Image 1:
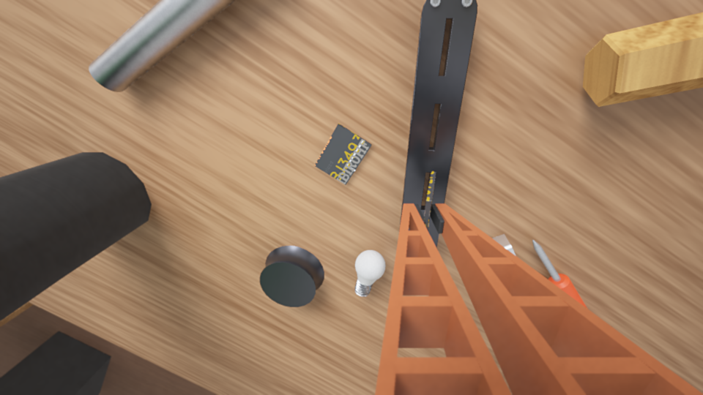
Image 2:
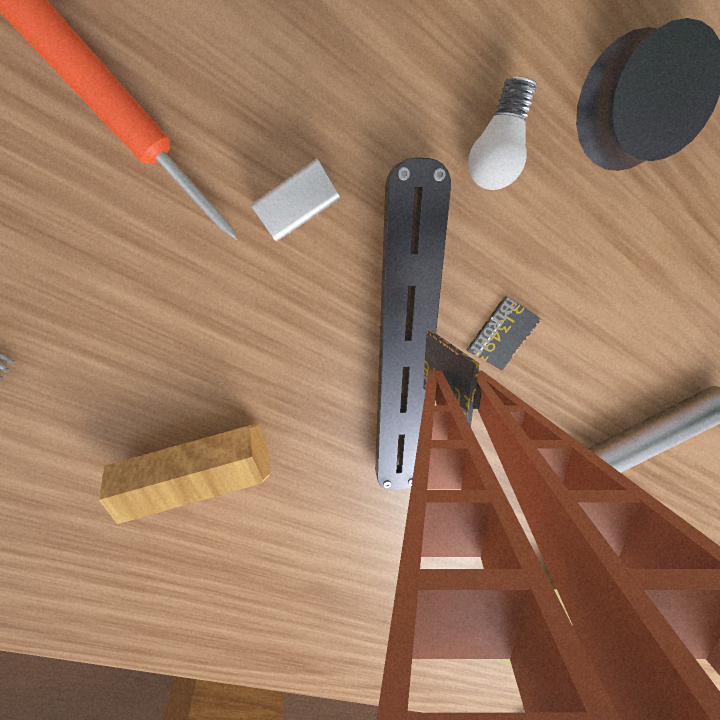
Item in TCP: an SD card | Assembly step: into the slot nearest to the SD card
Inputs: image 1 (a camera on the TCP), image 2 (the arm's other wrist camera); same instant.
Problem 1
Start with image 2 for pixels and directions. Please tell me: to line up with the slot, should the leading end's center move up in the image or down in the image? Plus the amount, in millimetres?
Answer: Up, 11 mm
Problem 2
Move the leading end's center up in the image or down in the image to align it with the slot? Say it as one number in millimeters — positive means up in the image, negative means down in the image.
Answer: 11
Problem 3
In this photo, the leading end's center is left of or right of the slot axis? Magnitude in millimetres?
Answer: Right, 1 mm
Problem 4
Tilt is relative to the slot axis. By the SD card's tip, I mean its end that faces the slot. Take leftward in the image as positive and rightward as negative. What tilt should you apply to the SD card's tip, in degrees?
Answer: -9°
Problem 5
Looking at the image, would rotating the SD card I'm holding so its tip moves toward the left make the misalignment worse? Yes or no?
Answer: Yes
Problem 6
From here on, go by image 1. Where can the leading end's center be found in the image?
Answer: [430, 193]
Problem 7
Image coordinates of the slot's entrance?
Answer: [425, 192]
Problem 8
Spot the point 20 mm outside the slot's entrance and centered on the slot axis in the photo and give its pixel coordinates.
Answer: [428, 207]
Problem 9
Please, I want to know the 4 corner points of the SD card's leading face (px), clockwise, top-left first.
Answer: [431, 171], [435, 171], [430, 214], [426, 214]
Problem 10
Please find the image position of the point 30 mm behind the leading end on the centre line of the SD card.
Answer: [425, 224]
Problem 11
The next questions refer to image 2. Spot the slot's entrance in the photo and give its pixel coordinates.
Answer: [410, 314]
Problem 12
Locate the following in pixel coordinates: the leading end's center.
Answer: [426, 359]
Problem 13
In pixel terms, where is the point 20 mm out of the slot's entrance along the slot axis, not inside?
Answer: [423, 329]
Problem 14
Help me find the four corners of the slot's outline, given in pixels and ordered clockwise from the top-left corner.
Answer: [408, 286], [415, 286], [411, 340], [405, 340]
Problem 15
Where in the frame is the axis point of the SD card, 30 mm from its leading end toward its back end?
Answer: [468, 395]
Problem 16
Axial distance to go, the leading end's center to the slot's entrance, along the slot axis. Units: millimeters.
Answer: 25 mm
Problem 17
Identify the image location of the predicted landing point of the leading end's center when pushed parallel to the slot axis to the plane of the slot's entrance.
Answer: [410, 336]
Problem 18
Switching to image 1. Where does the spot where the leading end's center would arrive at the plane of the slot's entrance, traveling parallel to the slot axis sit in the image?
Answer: [426, 175]
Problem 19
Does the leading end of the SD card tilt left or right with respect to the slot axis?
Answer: Right
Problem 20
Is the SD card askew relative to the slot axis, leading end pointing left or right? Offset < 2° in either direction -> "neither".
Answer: Right
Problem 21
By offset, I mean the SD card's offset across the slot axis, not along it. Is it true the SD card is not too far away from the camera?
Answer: Yes
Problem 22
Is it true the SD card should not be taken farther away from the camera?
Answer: No
